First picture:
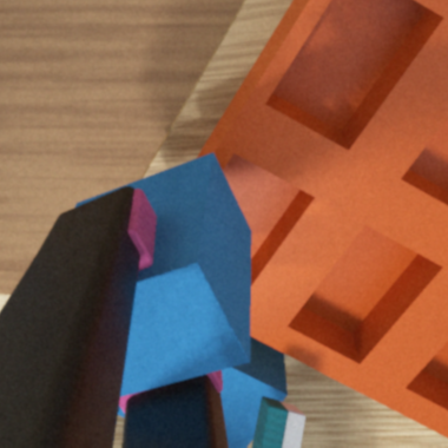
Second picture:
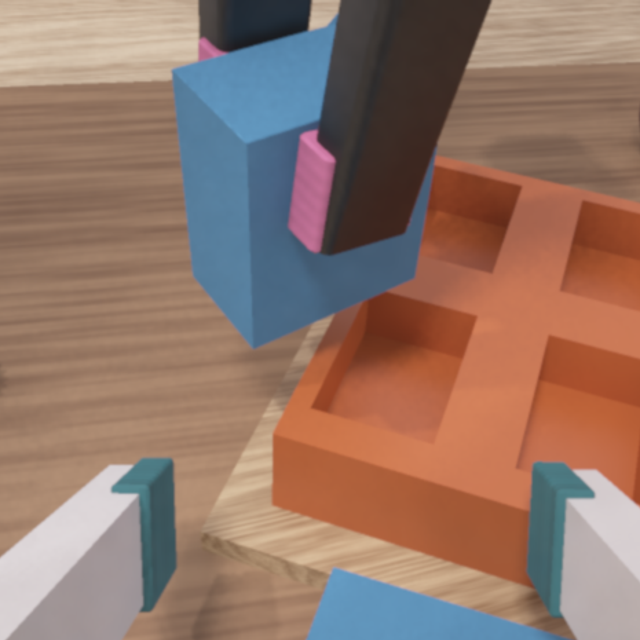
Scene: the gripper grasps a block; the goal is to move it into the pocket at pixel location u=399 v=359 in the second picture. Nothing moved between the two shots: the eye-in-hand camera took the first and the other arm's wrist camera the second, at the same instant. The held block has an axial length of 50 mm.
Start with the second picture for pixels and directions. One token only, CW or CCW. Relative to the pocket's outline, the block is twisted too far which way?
CW
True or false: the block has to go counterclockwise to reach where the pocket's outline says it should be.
True.
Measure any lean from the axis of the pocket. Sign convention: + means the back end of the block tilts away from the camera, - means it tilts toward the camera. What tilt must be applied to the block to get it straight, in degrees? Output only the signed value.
+3
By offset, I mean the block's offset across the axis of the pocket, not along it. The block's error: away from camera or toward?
Away from the camera.
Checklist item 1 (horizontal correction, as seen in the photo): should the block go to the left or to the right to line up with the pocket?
Right
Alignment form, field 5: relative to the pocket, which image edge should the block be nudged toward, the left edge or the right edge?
Right edge
